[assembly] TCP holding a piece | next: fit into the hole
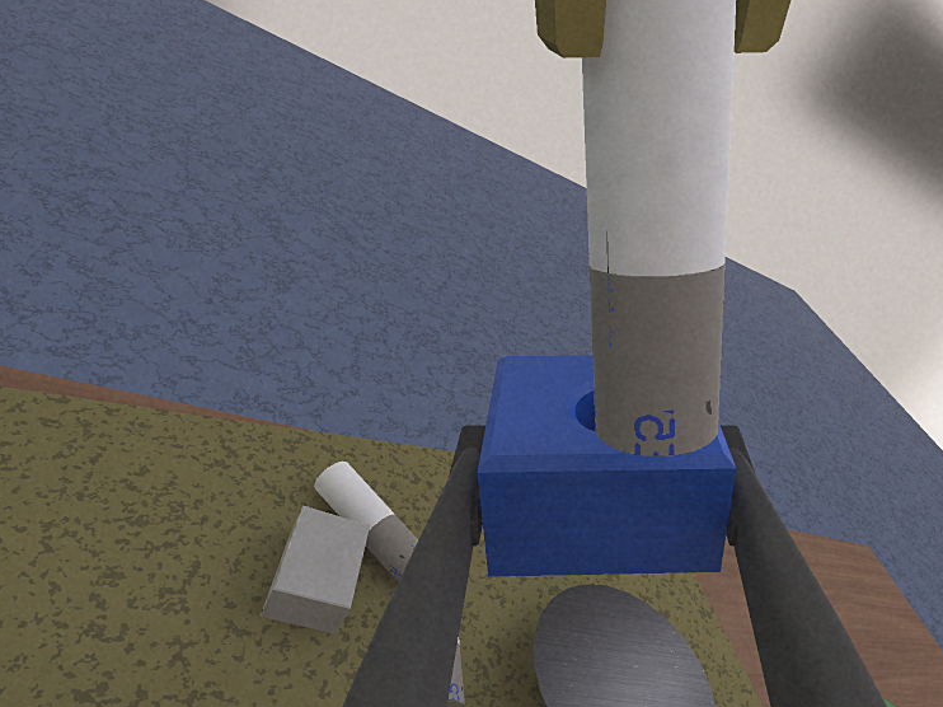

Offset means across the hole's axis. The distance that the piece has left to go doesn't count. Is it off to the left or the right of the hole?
right
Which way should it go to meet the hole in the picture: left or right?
Left
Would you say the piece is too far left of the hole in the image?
No
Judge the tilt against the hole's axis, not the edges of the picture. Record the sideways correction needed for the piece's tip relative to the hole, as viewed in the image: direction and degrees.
Left, 3°
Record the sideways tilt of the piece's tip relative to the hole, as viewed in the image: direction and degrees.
Right, 3°
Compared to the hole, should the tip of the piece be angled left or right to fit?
Left.
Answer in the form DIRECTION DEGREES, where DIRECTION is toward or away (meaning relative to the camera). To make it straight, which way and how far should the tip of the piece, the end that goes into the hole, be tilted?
away 8
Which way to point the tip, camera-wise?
Away from the camera.
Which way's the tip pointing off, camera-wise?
Toward the camera.
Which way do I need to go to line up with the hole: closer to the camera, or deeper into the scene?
Deeper into the scene.
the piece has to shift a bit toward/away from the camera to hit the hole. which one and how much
away, 28 mm
